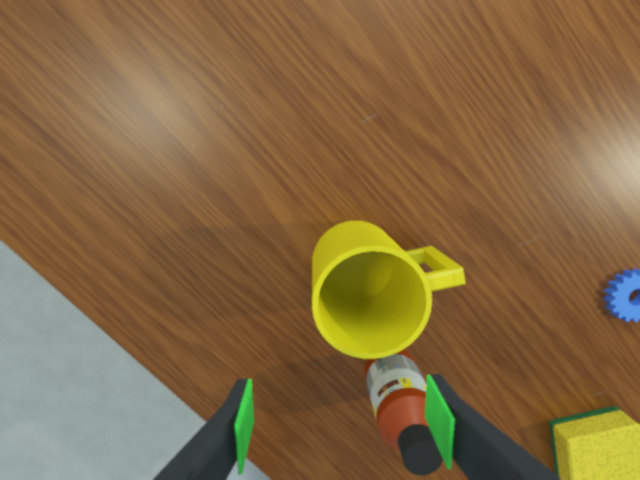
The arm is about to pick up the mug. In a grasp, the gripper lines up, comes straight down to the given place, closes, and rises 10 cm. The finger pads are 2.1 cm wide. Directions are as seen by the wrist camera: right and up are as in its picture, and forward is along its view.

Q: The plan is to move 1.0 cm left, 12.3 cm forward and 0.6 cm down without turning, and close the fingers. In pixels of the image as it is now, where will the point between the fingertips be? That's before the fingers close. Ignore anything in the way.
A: [318, 336]

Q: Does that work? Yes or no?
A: No

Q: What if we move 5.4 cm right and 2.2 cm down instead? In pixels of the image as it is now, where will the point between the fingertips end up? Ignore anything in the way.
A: [465, 449]

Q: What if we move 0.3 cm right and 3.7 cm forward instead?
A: [340, 367]
